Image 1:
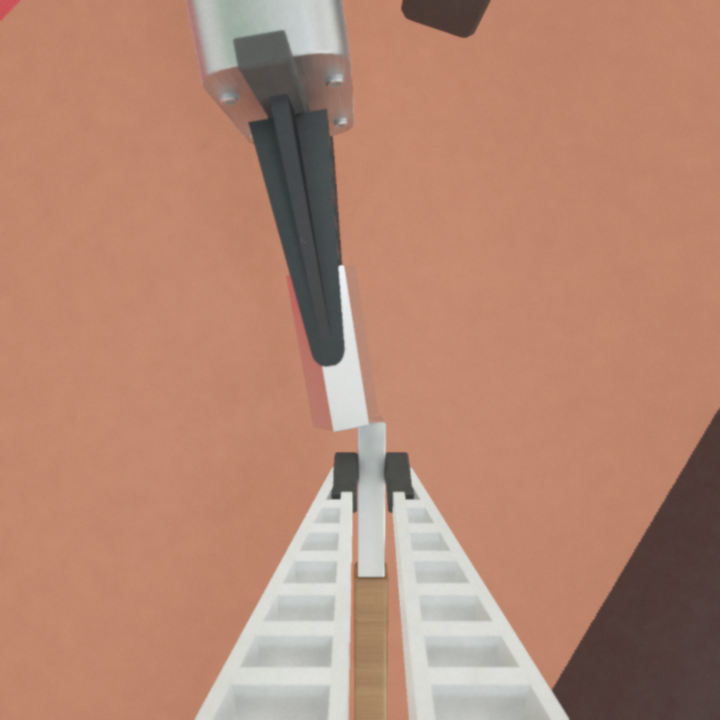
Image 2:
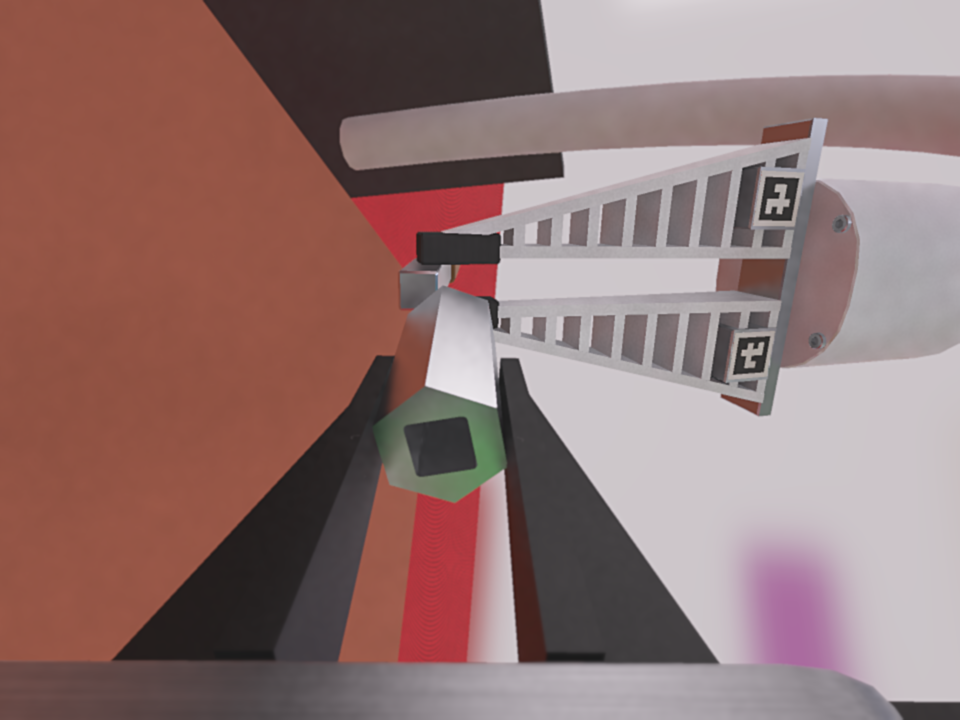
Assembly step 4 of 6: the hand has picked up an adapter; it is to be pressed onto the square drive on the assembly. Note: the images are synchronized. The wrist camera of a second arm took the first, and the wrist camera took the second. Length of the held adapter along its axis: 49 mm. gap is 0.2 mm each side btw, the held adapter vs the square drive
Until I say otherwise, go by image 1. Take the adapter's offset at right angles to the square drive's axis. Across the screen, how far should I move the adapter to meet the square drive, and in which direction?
8 mm to the right
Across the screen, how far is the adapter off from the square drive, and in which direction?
8 mm to the left
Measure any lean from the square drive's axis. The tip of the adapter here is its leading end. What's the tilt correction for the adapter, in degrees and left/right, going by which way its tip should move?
9° left
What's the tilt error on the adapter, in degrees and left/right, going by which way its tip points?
9° right
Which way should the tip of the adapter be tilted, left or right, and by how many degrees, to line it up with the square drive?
Left, 9 degrees
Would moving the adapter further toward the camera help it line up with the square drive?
No
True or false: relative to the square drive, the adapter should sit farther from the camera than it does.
True
